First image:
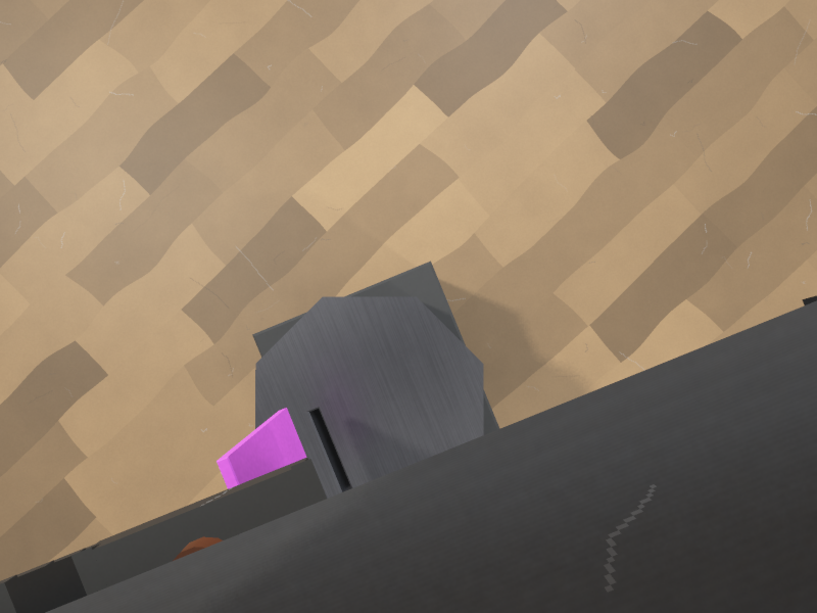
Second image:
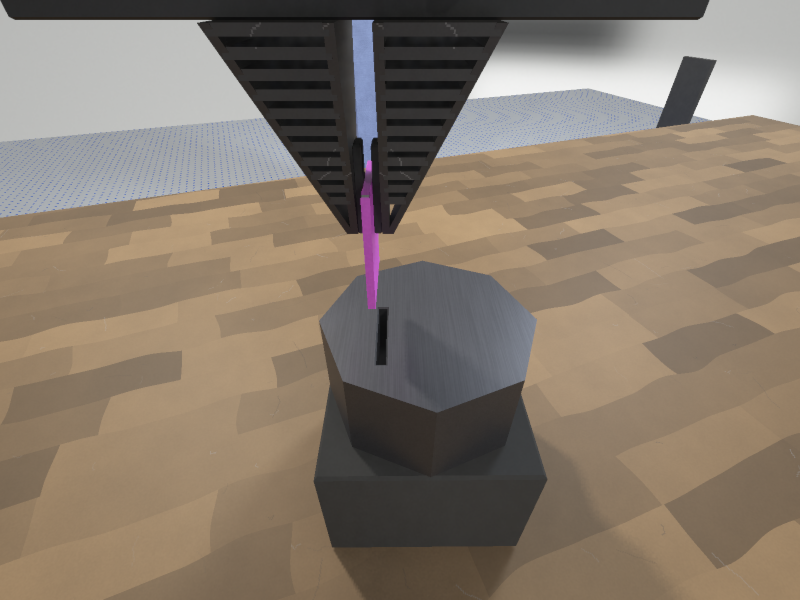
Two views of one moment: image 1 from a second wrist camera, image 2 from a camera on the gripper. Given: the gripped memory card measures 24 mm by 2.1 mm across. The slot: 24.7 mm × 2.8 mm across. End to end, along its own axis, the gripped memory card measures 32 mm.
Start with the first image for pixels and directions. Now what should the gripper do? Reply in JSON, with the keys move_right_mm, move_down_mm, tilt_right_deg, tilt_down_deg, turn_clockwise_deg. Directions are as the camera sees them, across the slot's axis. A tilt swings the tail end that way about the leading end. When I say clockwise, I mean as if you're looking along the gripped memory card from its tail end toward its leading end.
{"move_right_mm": 4.2, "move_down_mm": 4.6, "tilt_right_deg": 0, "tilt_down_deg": 0, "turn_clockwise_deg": 0}

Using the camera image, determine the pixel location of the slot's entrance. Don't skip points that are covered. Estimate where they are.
(330, 450)

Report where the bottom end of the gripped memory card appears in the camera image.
(301, 454)

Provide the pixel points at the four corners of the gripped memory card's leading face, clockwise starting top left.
(279, 410), (286, 407), (323, 497), (315, 501)

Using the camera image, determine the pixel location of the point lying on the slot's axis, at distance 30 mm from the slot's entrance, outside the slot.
(302, 503)

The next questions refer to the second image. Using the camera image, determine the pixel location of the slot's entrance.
(382, 333)

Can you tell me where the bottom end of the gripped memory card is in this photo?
(374, 283)

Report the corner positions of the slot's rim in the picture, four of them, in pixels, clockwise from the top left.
(378, 308), (387, 308), (385, 364), (375, 364)

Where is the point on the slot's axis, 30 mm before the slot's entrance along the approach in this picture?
(378, 249)

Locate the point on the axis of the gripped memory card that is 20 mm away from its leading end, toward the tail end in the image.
(370, 221)

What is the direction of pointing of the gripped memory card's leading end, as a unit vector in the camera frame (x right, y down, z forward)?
[0.00, 0.78, 0.62]

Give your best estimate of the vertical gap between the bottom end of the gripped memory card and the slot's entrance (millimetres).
15.0

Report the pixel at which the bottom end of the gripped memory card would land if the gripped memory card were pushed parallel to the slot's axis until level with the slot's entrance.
(376, 321)

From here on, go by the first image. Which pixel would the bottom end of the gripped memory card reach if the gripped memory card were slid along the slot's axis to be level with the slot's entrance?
(315, 434)
